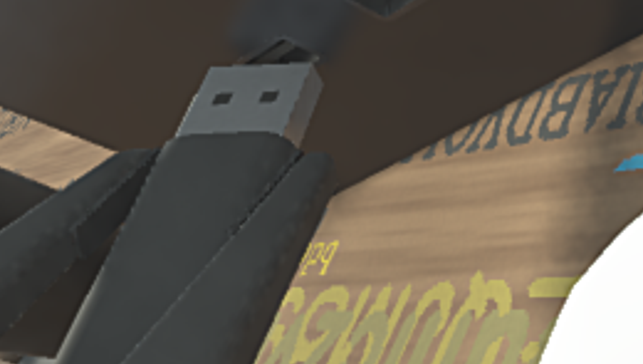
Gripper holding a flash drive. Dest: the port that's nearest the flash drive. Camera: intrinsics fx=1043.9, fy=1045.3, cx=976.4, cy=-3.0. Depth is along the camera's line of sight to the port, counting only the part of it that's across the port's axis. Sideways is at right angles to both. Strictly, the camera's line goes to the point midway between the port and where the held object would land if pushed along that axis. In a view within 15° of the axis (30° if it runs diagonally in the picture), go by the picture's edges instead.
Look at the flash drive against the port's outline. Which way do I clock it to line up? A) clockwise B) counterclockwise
B
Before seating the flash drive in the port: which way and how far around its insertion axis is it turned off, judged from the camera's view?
clockwise 39°
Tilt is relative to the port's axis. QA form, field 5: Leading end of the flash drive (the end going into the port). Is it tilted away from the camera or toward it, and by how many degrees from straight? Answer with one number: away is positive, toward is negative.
7°
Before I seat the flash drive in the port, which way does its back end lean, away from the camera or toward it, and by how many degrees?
Toward the camera, by 7 degrees.
